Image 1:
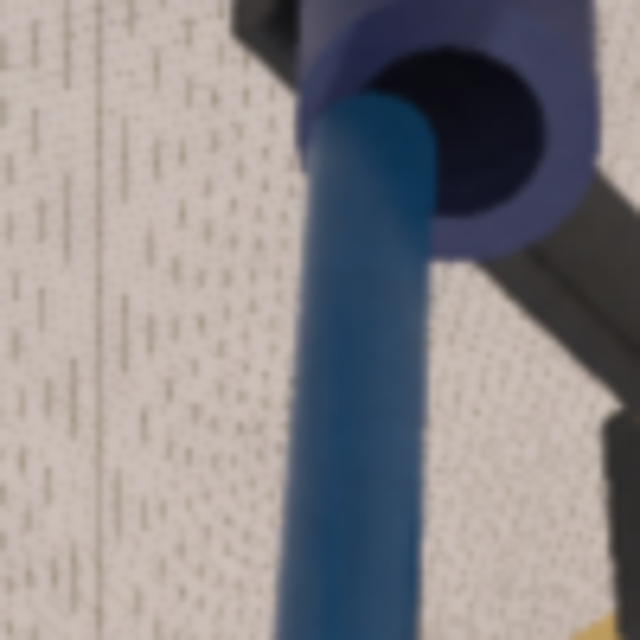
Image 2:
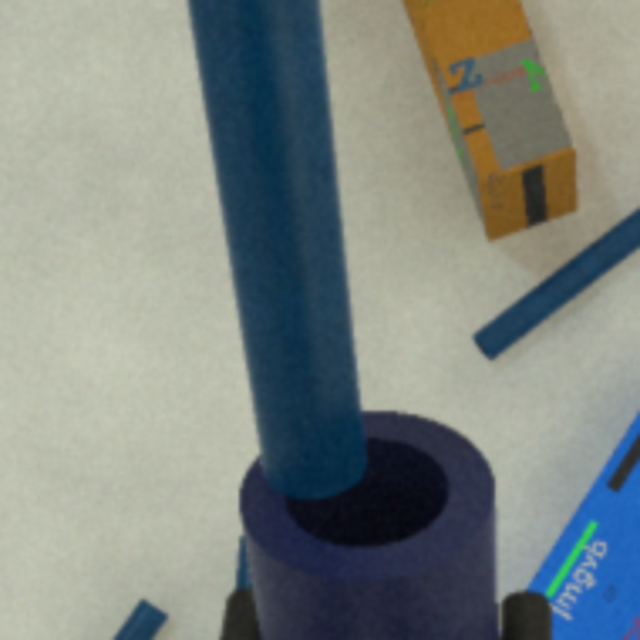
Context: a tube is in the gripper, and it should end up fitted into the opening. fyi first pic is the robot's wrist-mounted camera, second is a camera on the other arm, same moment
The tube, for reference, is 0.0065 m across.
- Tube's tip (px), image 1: (371, 149)
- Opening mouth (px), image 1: (448, 134)
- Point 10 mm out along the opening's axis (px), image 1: (446, 250)
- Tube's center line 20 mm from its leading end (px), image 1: (359, 394)
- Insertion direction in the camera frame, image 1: [0.00, -0.76, 0.65]
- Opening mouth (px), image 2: (367, 491)
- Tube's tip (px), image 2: (314, 464)
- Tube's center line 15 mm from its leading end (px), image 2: (287, 254)
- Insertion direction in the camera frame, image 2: [0.01, 0.67, 0.74]
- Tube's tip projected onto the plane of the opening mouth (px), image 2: (315, 469)
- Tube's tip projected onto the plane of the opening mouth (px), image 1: (372, 145)
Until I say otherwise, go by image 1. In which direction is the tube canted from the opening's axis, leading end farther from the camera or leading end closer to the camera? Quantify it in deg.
0.1° closer
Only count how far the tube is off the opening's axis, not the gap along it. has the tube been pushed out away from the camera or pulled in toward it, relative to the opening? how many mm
pushed out away from the camera, 0.8 mm
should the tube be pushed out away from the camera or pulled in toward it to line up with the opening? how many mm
pulled in toward the camera, 0.8 mm
